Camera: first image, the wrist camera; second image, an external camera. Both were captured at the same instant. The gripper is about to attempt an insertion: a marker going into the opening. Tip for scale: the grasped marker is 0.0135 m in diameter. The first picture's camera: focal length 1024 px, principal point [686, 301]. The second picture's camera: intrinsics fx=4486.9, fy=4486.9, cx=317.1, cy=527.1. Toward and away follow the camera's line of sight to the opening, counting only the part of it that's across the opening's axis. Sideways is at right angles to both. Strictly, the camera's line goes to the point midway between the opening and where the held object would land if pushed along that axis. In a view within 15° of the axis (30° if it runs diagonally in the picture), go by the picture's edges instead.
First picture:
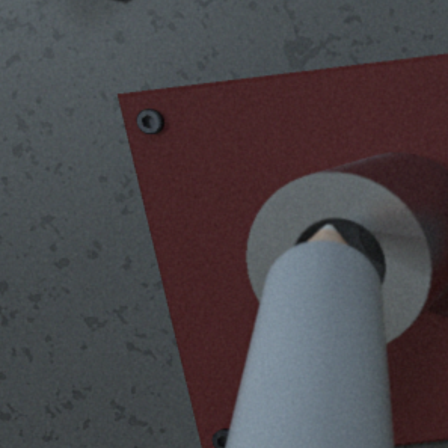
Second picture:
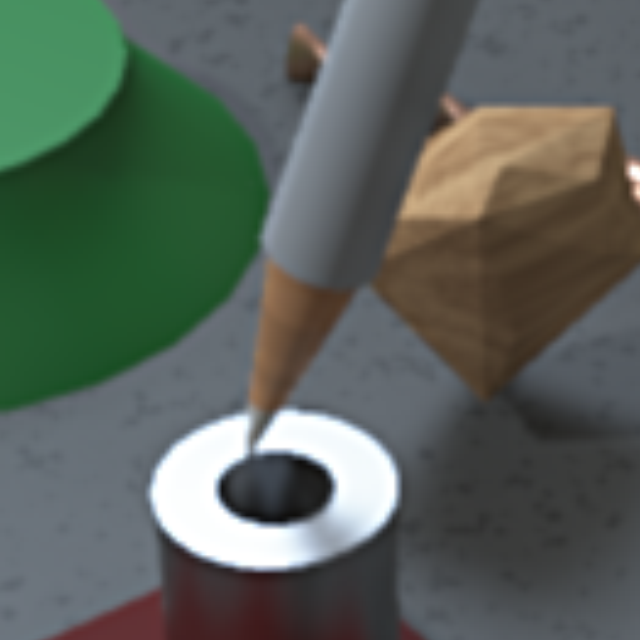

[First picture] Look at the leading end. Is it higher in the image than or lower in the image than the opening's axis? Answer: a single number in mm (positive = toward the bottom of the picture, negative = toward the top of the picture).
-5.3
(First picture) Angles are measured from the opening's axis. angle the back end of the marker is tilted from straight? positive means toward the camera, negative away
+12°
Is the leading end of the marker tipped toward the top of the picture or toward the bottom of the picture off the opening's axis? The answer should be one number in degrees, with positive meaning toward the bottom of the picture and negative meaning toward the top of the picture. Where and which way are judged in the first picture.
-14
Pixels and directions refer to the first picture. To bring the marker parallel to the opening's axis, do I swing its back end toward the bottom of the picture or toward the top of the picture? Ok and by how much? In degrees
up, 14°
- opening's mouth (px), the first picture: [339, 264]
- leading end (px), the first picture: [329, 229]
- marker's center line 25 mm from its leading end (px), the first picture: [324, 283]
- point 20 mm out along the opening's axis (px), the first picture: [288, 293]
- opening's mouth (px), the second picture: [275, 488]
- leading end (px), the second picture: [248, 450]
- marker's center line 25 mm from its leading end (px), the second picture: [310, 279]
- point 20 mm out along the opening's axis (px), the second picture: [268, 348]
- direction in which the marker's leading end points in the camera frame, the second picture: [-0.29, 0.75, 0.59]
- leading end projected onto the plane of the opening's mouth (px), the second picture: [249, 462]
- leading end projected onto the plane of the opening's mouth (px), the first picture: [332, 227]
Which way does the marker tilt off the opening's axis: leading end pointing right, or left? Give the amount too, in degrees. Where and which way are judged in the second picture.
left, 18°
